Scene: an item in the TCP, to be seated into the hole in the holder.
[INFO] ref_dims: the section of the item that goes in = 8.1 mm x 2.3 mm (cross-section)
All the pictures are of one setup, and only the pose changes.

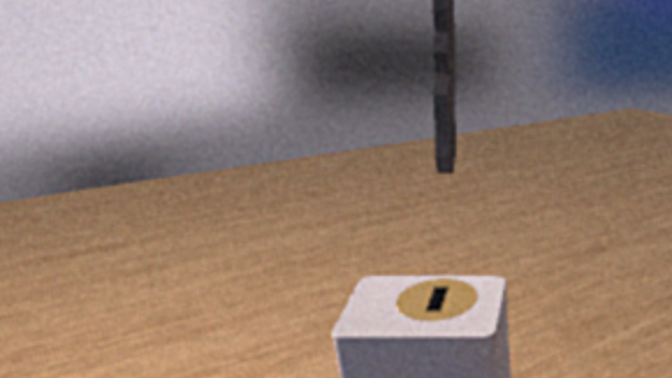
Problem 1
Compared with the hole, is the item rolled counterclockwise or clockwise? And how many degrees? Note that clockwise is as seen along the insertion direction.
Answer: 0°
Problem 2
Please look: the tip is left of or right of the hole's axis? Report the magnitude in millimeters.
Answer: right, 3.2 mm
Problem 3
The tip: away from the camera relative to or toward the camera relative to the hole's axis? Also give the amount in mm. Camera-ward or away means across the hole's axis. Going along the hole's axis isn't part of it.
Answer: away, 3.1 mm
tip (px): [445, 173]
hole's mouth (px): [437, 298]
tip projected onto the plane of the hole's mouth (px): [455, 288]

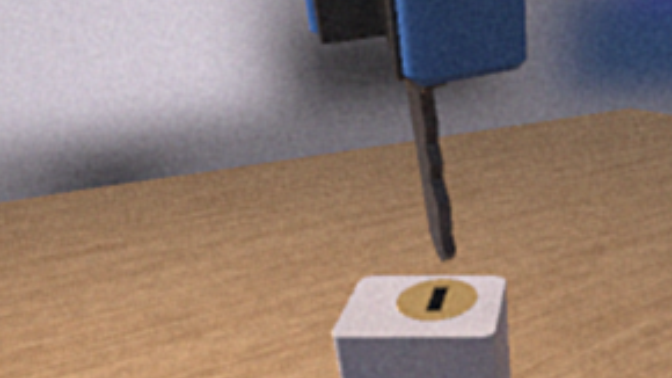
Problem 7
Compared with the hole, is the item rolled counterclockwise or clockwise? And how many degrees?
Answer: counterclockwise, 29°
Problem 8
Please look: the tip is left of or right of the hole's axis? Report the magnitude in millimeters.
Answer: right, 2.1 mm
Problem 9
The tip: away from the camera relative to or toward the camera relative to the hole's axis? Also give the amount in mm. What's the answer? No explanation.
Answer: away, 0.1 mm
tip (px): [445, 256]
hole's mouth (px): [437, 298]
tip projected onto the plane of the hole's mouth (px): [449, 297]

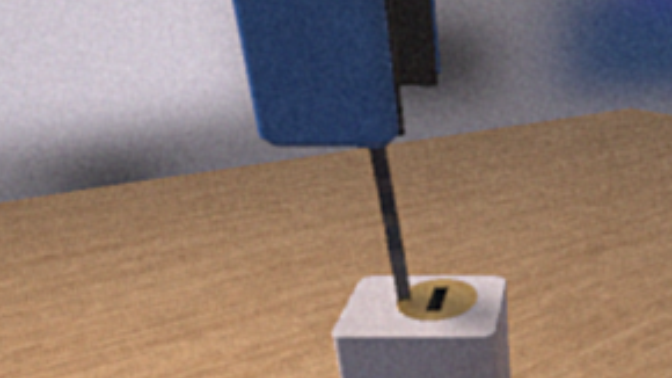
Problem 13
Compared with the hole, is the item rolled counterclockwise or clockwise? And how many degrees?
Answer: counterclockwise, 14°
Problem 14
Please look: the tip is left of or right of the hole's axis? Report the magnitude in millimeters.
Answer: left, 5.5 mm
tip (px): [404, 296]
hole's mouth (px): [437, 298]
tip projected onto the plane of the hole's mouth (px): [404, 298]

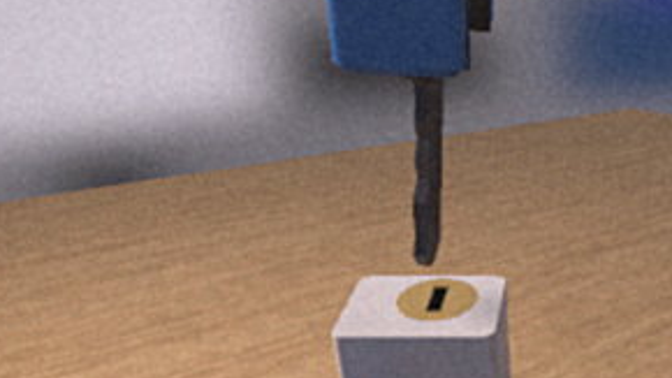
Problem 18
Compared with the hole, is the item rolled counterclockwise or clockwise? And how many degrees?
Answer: clockwise, 9°
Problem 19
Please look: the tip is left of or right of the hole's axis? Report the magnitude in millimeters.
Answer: left, 1.2 mm
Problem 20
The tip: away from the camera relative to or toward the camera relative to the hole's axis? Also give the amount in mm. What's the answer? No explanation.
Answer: away, 0.4 mm
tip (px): [426, 262]
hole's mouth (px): [437, 298]
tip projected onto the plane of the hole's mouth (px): [430, 298]

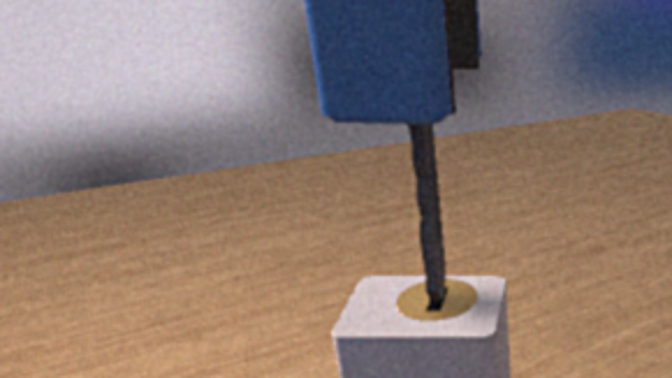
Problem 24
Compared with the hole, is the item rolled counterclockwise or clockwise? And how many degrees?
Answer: 0°
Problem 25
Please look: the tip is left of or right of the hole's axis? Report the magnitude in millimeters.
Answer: 0.0 mm
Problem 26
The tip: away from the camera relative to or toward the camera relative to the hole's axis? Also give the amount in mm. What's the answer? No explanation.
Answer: 0.0 mm
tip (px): [437, 296]
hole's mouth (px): [437, 298]
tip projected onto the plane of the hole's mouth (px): [437, 298]

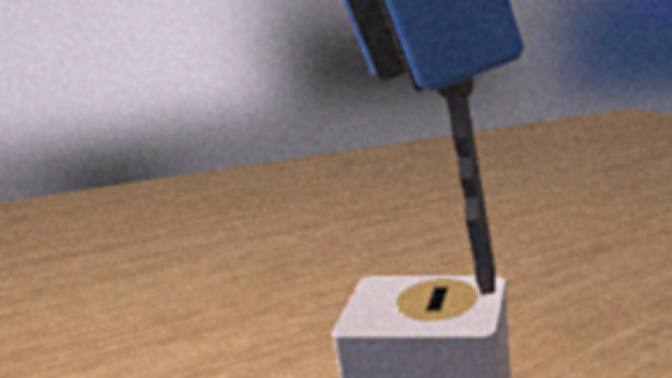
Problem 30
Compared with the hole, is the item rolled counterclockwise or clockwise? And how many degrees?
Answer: 0°
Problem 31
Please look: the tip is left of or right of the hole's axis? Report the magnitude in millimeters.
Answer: right, 8.6 mm
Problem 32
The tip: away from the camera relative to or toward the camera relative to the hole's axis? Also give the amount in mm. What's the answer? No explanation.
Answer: toward, 6.8 mm
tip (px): [488, 293]
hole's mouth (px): [437, 298]
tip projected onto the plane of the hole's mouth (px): [489, 314]

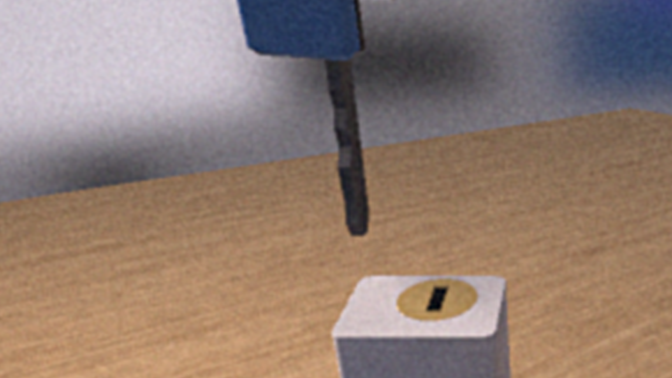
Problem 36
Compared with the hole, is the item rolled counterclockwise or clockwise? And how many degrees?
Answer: 0°
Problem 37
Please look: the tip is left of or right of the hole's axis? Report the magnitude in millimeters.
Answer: left, 12.0 mm
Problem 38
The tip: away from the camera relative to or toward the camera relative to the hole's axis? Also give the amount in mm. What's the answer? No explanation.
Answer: away, 14.5 mm
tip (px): [359, 235]
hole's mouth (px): [437, 298]
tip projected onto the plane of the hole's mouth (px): [364, 268]

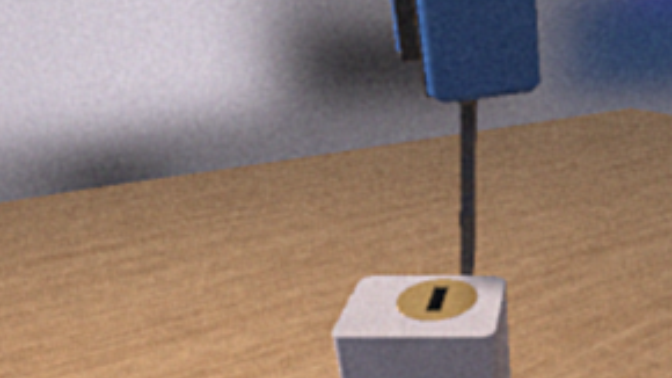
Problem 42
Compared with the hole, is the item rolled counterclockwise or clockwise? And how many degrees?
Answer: counterclockwise, 3°
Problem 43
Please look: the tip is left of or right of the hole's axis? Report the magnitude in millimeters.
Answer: right, 5.7 mm
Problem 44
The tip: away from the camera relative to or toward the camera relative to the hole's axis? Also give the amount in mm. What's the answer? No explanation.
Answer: away, 7.7 mm
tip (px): [467, 272]
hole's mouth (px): [437, 298]
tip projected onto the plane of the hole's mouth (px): [467, 274]
